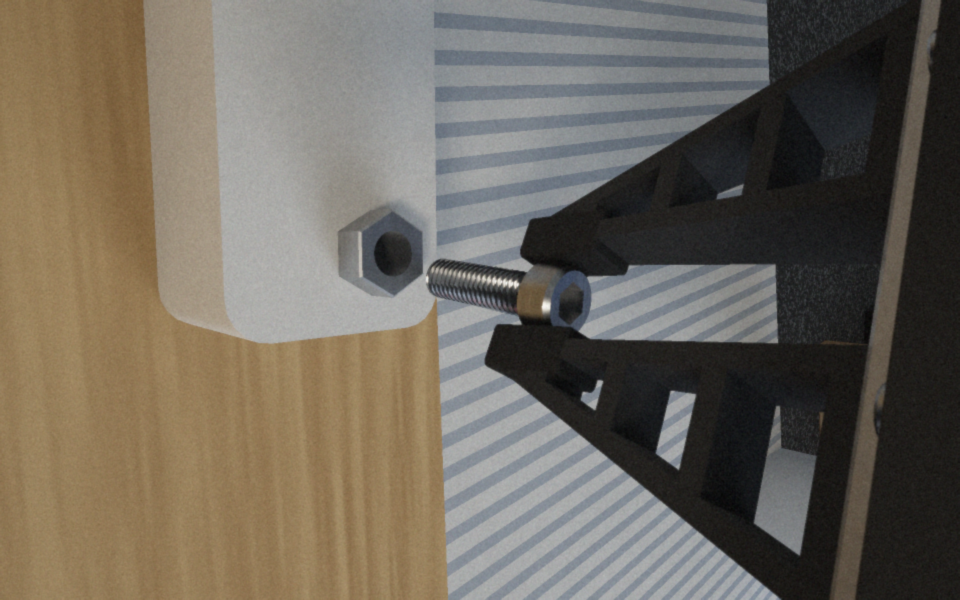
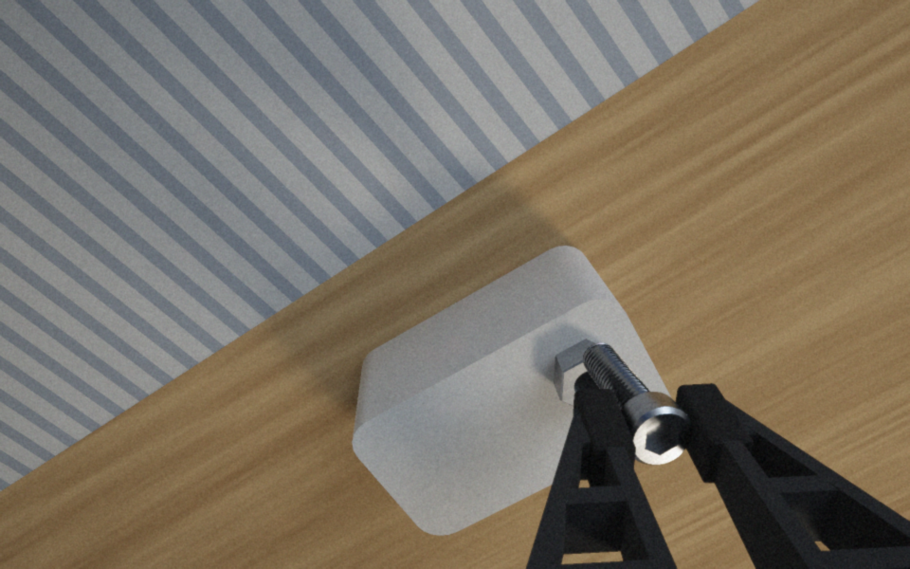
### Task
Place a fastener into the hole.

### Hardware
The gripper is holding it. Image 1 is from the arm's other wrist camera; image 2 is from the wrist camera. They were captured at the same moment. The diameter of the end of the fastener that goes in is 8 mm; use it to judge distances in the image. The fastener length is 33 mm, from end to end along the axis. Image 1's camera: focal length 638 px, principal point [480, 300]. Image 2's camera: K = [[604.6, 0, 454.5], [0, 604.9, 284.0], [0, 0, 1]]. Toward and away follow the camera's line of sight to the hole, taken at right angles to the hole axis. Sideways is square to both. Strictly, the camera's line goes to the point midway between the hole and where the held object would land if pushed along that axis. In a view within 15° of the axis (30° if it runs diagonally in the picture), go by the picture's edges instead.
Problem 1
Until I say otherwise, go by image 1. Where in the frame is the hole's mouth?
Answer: [393, 253]
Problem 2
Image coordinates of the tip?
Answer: [440, 277]
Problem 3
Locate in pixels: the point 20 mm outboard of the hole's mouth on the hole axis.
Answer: [461, 255]
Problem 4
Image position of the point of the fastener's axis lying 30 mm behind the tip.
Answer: [558, 301]
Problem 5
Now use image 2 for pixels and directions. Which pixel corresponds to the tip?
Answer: [598, 357]
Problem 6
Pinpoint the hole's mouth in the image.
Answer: [591, 385]
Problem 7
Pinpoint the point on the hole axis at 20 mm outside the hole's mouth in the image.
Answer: [617, 438]
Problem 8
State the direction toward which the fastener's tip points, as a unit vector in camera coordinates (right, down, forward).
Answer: [-0.13, -0.34, 0.93]
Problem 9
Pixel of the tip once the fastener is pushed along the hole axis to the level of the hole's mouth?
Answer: [594, 349]
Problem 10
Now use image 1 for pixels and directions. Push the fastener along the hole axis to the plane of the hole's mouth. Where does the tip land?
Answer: [429, 277]
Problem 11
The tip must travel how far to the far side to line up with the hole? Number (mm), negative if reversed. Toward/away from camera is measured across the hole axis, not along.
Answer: -9.0
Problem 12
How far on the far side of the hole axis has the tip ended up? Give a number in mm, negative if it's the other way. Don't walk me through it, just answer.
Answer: +9.0
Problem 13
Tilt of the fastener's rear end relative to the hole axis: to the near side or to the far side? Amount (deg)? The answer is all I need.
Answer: Far side, 2 degrees
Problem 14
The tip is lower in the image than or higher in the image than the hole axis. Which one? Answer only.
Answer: Lower
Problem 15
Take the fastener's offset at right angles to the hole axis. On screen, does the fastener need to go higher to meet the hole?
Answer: Yes
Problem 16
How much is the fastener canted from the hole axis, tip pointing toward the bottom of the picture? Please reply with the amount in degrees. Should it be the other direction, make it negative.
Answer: -5
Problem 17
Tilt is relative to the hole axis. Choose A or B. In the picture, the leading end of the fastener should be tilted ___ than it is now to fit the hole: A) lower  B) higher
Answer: A
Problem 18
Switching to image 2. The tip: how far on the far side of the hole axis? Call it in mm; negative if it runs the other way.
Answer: -8.9
